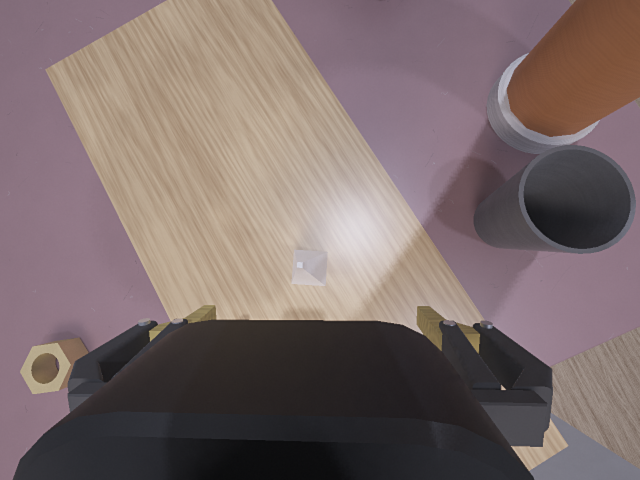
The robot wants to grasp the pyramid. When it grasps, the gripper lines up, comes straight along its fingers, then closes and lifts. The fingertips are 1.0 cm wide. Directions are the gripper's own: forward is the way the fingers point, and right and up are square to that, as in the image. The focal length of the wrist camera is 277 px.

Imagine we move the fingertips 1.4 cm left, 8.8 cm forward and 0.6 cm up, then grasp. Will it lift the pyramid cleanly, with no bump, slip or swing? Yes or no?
Yes

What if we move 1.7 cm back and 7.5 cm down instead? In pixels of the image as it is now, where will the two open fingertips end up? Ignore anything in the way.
(212, 467) and (421, 474)

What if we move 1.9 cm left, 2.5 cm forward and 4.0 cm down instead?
(207, 357) and (371, 360)

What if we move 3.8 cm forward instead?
(240, 291) and (399, 291)

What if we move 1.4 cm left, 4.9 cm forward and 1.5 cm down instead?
(226, 306) and (374, 306)
